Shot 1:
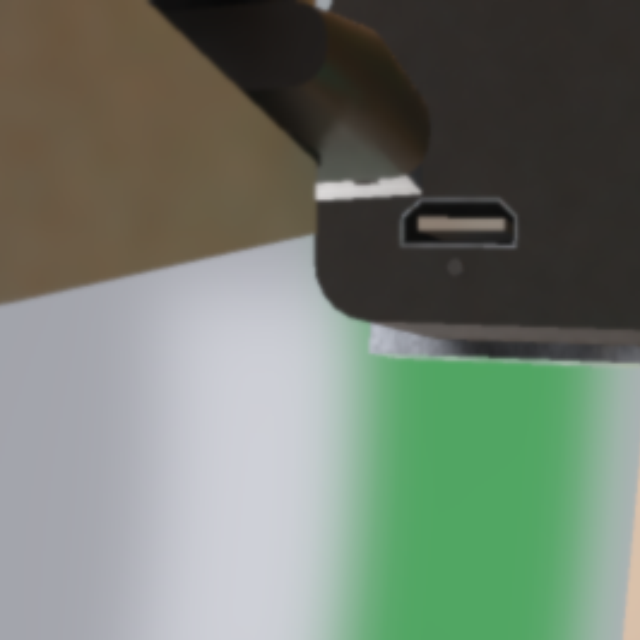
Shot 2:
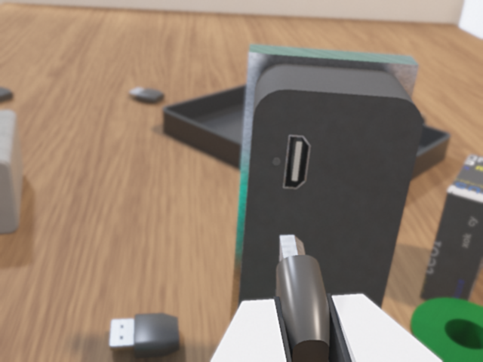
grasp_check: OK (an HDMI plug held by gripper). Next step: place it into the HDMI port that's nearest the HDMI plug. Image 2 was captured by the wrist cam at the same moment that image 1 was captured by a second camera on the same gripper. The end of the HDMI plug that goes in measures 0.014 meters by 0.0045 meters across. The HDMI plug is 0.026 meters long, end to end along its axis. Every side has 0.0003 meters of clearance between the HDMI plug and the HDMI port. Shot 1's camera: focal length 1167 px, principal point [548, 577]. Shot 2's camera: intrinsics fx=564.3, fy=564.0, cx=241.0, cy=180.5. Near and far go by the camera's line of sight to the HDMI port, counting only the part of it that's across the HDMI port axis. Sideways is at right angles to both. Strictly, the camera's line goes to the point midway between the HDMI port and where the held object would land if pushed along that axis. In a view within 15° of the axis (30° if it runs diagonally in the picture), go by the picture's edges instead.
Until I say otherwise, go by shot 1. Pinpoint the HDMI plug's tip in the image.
[347, 174]
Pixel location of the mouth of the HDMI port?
[458, 222]
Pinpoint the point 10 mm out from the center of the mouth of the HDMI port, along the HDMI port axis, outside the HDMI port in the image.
[427, 206]
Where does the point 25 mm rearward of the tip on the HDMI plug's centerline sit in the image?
[229, 58]
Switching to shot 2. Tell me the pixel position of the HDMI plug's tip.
[290, 260]
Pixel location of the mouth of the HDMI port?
[297, 162]
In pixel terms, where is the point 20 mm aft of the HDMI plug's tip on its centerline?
[304, 339]
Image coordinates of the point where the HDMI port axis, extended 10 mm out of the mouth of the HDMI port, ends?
[299, 180]
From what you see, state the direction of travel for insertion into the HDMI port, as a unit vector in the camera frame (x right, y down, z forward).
[0.04, -0.46, 0.89]
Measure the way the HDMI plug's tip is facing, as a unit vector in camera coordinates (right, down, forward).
[-0.05, -0.57, 0.82]
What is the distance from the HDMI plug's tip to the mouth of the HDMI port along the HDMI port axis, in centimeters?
3.8 cm
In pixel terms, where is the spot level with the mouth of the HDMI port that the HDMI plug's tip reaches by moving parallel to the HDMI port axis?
[284, 175]
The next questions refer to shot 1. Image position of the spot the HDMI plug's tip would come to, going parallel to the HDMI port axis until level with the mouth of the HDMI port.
[488, 246]
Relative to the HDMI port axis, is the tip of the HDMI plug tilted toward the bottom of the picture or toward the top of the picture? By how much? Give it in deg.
Down, 8 degrees
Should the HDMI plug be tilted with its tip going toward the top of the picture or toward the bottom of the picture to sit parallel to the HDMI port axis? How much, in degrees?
Up, 8 degrees
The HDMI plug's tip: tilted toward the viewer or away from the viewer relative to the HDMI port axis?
Away
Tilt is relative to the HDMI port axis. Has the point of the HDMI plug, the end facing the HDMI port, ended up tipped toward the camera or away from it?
Away from it
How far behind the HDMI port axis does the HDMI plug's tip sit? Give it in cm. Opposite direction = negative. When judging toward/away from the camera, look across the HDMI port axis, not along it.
-0.5
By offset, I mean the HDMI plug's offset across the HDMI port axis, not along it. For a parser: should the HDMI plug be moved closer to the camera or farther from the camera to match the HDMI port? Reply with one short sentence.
It should be moved farther from the camera.
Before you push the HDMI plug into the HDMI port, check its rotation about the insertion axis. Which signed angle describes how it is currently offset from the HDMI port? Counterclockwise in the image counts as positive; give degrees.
+5°
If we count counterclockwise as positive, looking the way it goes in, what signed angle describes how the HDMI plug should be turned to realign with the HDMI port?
-5°
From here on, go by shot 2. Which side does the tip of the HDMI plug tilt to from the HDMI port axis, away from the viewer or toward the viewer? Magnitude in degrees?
Toward, 8 degrees
